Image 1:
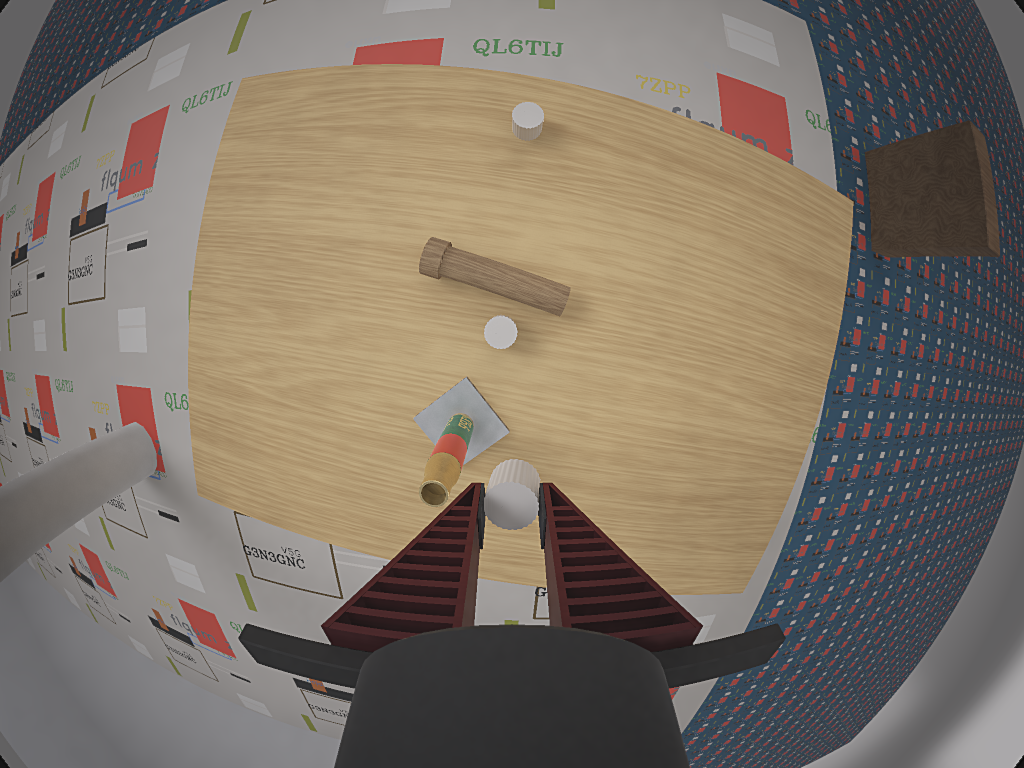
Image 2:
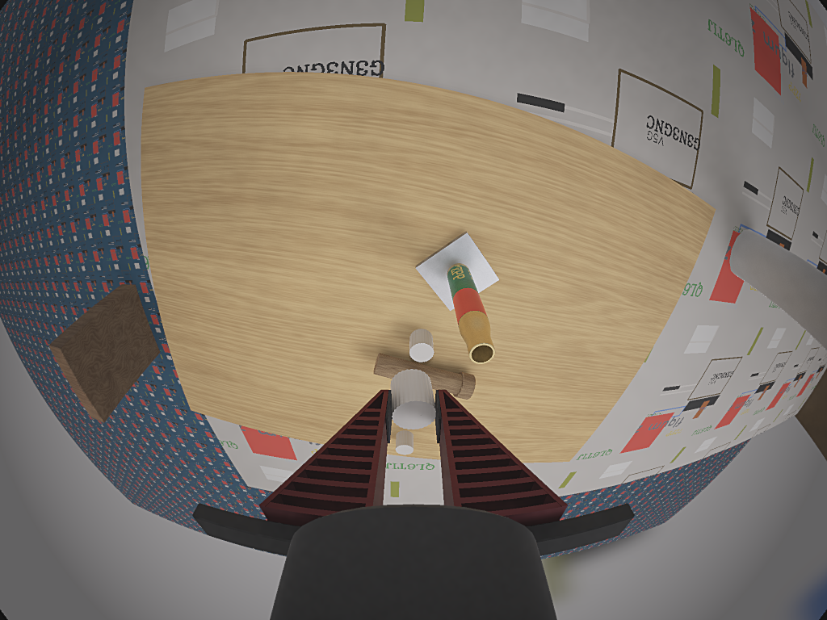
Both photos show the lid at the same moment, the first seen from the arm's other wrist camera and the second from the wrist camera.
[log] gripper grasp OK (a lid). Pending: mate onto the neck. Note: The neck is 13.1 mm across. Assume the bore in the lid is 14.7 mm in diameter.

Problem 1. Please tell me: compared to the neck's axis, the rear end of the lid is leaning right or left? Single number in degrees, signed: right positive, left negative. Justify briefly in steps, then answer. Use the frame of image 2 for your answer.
Leading end at x=410, y=384
10 mm back along its center line: x=412, y=399
If it were straight, that would be at x=410, y=399
The difference has a component of 1.9 px right
At about 2.2 px/mm, that's 1.9 / 2.2 = 0.9 mm
Its rear end leans asin(0.9 / 10) = 5° that way, so its leading end points left
Answer: +5

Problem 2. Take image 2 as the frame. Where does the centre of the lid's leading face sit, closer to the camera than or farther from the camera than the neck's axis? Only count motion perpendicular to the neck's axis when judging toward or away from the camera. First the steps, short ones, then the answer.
Image 2: leading end at x=410, y=384, neck at x=482, y=354
Image 1: leading end at x=515, y=481, neck at x=433, y=494
Let g be the gap along the axis, d the offset away from image 2's camera, and s the offset to the right in image 2
s ≈ -35.9 mm
In image 2 it looks 4.8 mm out along the axis: 0.64 g + 0.75 d + 0.14 s = 4.8
In image 1 it looks -15.9 mm out along the axis: 0.5 g - 0.73 d + 0.46 s = -15.9
Solving: g = 9.1 mm, d = 5.4 mm
Answer: Farther
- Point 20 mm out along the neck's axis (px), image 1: x=424, y=518
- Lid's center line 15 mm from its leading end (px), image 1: x=512, y=499
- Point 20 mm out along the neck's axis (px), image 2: x=490, y=382
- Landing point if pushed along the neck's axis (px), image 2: x=410, y=371
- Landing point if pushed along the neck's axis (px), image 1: x=515, y=472
